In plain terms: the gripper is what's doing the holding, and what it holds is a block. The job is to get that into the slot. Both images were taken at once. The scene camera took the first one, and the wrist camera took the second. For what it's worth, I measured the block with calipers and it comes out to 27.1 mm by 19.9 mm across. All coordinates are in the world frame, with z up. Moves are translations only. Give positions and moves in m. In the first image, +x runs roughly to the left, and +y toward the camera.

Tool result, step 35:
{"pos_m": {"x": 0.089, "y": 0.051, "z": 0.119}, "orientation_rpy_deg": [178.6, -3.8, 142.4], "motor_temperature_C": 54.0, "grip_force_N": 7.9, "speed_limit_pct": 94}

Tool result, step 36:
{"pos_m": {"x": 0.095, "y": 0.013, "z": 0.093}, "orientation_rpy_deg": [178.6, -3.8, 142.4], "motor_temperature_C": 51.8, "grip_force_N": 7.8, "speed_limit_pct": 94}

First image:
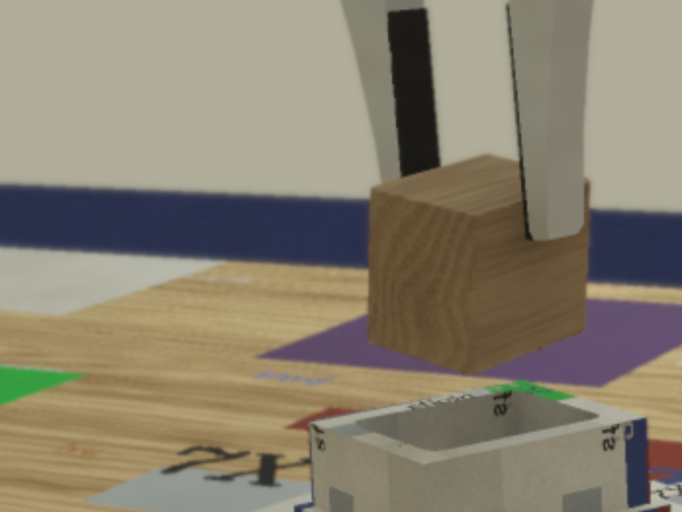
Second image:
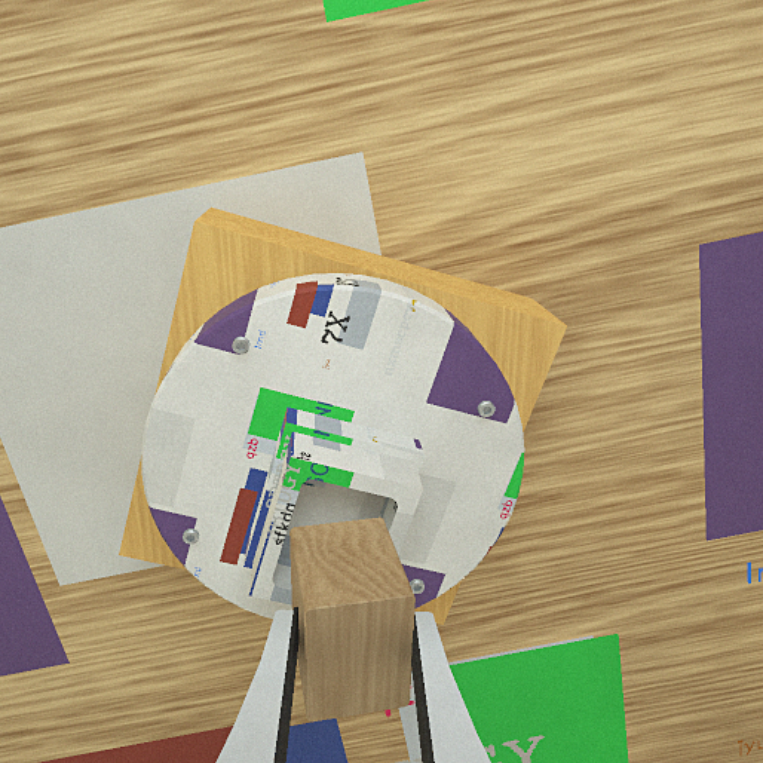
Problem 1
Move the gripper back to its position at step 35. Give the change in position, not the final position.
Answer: {"x": -0.006, "y": 0.038, "z": 0.026}
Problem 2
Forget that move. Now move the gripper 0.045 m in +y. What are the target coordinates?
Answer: {"x": 0.095, "y": 0.058, "z": 0.093}
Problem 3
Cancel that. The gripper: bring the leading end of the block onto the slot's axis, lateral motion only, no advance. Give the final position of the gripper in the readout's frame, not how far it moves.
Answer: {"x": 0.096, "y": 0.014, "z": 0.093}
